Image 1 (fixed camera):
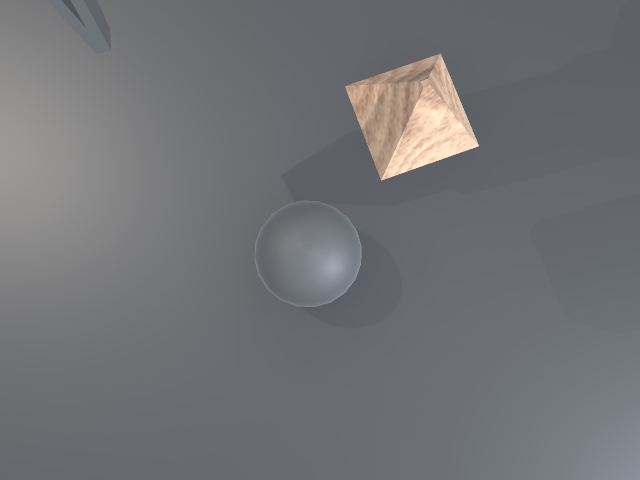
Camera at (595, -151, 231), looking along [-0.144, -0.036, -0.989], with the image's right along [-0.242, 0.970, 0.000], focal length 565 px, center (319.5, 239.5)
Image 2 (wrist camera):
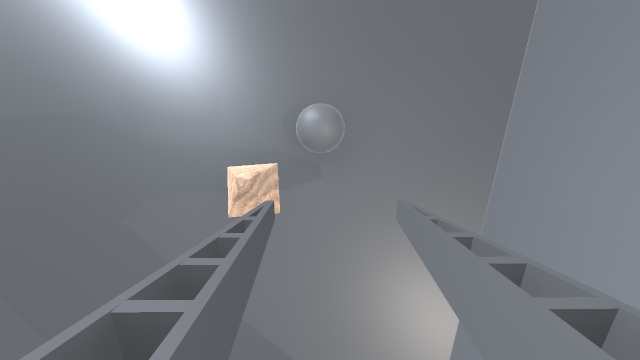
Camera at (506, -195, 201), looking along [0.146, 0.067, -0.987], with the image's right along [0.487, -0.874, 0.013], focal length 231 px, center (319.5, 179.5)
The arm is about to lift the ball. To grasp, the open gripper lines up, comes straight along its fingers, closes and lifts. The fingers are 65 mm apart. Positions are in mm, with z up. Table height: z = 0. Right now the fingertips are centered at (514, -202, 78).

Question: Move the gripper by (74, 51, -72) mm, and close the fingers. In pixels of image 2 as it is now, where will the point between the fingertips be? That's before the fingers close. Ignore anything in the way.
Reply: (319, 112)

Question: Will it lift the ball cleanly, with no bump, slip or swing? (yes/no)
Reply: yes
